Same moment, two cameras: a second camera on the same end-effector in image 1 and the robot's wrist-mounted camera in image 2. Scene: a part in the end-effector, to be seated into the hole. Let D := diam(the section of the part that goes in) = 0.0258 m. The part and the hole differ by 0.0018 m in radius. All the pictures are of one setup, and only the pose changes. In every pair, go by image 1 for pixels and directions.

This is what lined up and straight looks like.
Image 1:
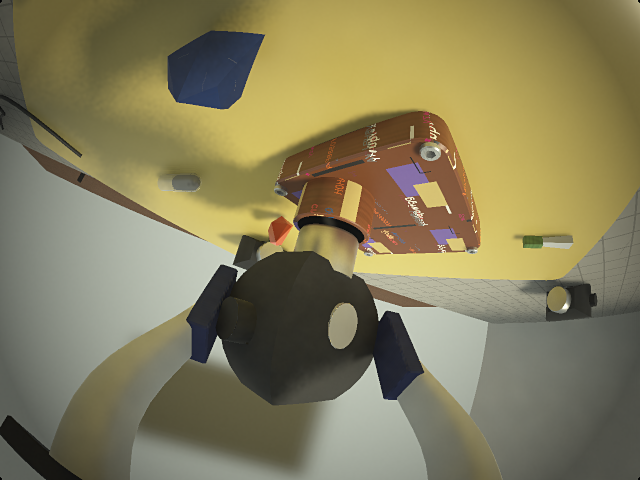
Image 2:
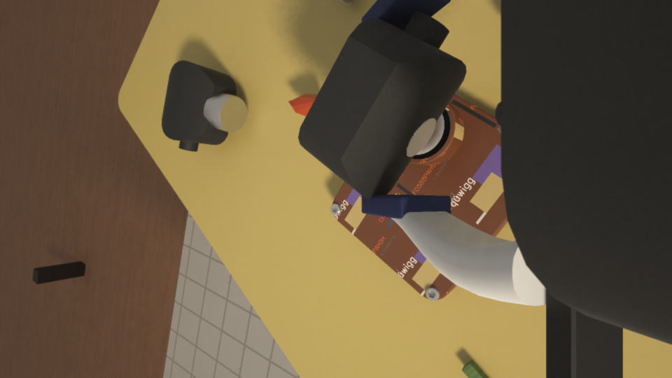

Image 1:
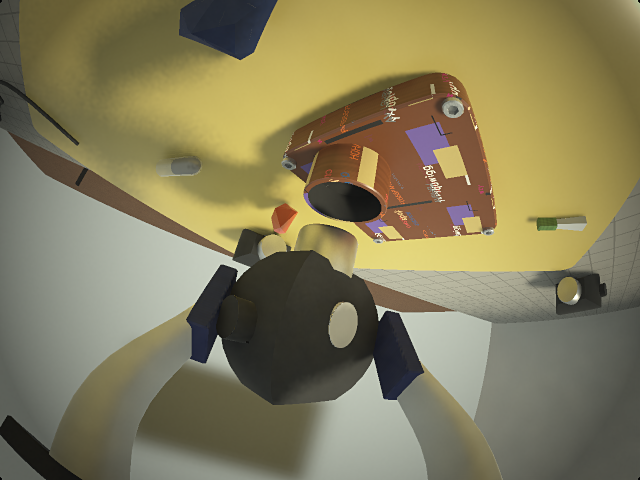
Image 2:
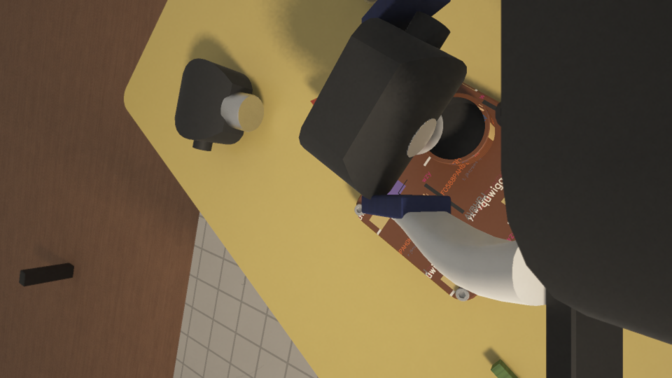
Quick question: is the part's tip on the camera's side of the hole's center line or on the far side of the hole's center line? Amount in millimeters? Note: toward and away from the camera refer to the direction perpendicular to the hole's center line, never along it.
far side, 13.8 mm

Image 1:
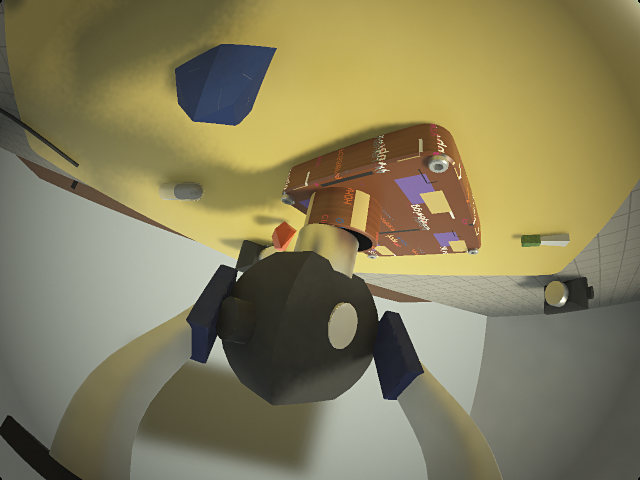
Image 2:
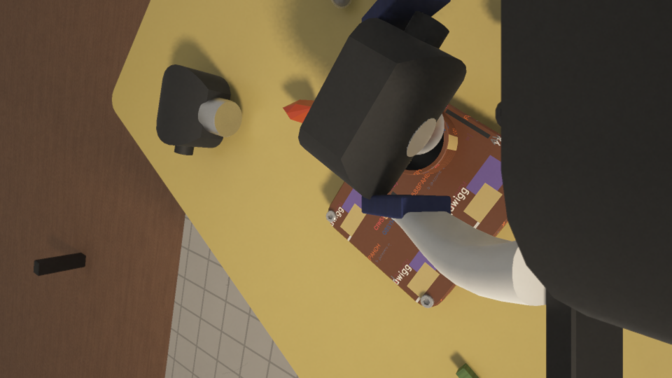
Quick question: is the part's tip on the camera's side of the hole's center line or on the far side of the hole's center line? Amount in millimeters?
camera's side, 3.7 mm
